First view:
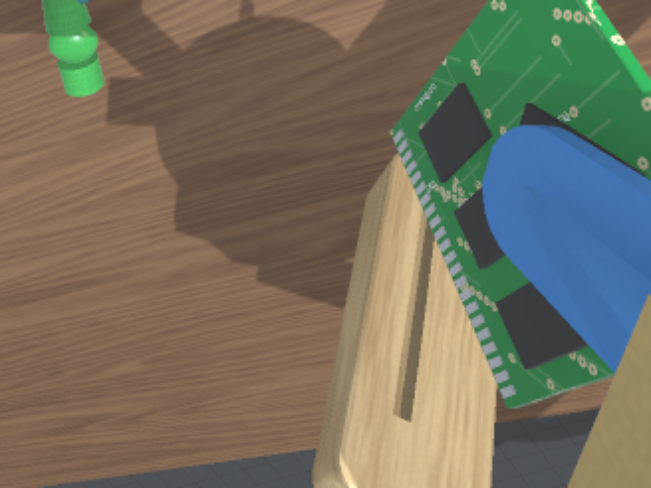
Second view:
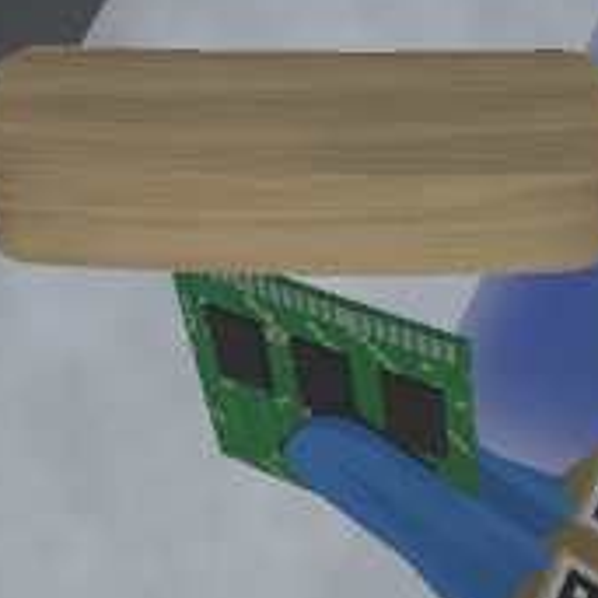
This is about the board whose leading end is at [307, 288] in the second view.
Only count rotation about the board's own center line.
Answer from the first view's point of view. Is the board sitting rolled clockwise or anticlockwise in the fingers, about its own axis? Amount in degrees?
4.9 degrees anticlockwise
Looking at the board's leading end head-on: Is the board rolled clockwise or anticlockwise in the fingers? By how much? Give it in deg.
4.9 degrees clockwise
